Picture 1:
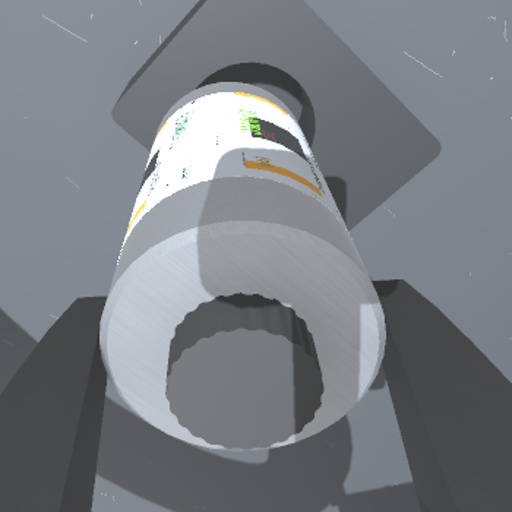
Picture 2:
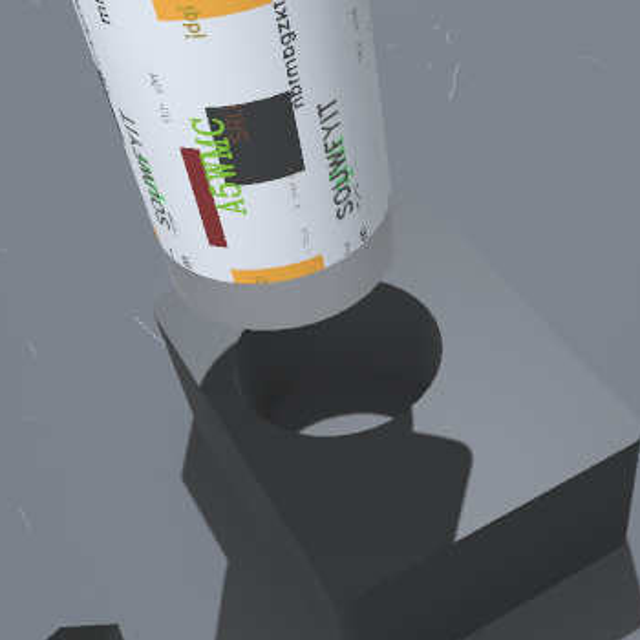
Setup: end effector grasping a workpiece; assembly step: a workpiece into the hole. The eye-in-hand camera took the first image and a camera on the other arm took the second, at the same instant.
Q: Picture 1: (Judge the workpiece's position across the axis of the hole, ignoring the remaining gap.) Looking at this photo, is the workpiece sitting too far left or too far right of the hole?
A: It's sitting too far left.
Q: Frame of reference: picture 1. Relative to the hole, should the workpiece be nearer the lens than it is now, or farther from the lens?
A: Farther
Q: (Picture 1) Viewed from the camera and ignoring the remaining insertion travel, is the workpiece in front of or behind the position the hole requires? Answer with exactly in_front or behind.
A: in_front
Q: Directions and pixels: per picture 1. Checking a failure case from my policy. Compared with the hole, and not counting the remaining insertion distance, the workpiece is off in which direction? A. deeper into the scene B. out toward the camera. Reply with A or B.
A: B
